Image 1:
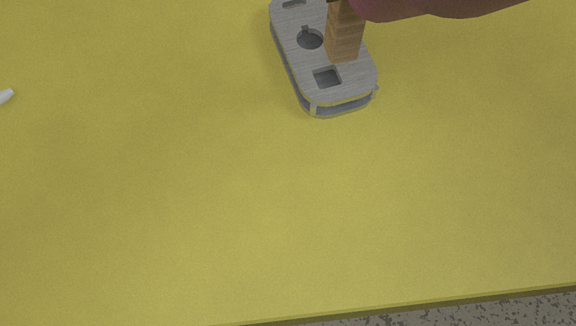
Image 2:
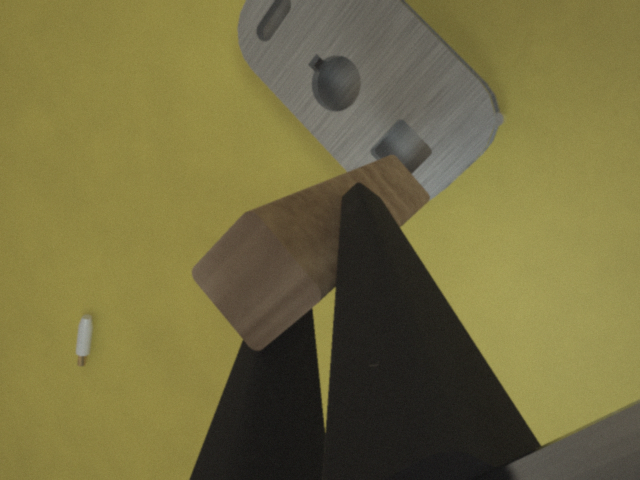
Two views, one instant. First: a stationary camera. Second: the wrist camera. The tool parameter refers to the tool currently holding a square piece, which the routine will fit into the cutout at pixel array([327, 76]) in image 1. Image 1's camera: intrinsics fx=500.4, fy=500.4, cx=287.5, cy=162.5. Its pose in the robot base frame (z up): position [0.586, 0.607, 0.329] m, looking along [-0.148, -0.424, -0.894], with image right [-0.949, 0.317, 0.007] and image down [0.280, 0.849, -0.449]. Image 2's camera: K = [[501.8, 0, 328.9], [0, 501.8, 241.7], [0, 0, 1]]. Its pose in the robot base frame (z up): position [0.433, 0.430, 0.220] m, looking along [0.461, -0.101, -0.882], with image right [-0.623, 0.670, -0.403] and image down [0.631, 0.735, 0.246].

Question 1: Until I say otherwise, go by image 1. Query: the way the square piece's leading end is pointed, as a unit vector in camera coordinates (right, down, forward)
[-0.02, 0.43, 0.90]

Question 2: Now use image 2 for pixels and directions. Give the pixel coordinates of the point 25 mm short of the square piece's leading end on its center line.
(365, 211)

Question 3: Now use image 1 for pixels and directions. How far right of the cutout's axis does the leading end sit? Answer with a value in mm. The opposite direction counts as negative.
+6.5

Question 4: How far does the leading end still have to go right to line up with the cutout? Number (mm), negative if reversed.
-6.5

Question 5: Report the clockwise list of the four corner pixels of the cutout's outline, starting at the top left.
(311, 70), (334, 64), (343, 83), (319, 90)

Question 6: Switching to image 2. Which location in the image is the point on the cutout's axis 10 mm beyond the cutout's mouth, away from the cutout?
(393, 153)

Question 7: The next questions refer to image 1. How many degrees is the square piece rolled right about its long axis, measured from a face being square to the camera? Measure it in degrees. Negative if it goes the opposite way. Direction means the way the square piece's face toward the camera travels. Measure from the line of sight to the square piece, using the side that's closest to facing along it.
+26

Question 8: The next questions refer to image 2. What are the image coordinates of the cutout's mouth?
(400, 151)

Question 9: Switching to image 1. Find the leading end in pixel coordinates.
(340, 51)

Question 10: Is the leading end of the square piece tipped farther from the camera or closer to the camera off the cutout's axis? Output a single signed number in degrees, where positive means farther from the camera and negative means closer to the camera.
+1

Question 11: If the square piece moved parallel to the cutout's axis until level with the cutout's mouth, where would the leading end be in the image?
(334, 91)

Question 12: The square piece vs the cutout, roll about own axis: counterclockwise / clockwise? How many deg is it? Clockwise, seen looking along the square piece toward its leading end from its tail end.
3° clockwise

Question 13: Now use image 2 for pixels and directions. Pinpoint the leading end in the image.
(390, 194)

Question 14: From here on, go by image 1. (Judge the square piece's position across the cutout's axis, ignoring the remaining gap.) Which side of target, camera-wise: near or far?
Near.

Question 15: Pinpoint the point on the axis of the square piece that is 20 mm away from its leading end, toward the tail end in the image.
(344, 30)

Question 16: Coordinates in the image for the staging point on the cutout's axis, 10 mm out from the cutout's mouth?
(328, 68)

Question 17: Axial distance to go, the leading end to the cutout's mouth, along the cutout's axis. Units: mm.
45.6 mm

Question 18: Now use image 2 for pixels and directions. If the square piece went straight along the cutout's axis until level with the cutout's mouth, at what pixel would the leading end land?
(424, 175)
